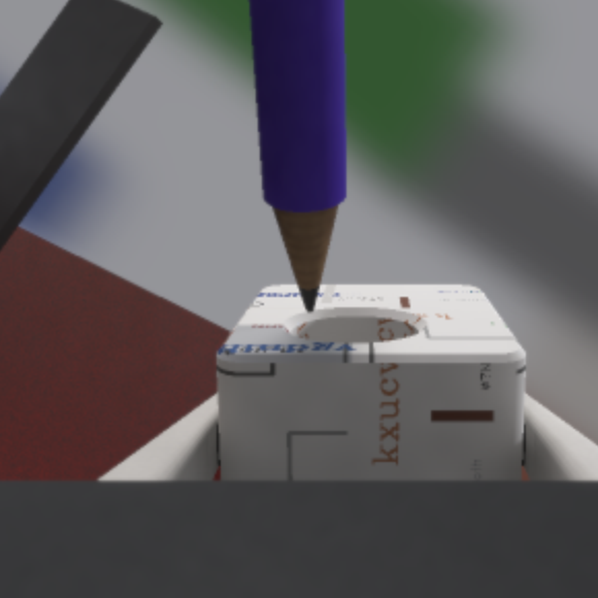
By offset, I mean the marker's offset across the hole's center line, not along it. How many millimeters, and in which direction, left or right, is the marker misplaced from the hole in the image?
6.8 mm, left
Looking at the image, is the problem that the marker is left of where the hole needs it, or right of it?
It's left of it.
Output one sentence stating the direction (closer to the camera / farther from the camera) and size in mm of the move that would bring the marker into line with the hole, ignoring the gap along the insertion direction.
Move it 2.8 mm closer to the camera.
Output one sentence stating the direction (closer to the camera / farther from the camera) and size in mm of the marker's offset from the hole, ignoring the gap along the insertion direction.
The marker is 2.8 mm farther from the camera.
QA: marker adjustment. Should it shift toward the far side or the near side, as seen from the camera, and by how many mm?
Near side, 2.8 mm
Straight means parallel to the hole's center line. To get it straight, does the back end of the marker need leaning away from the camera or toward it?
Away from the camera
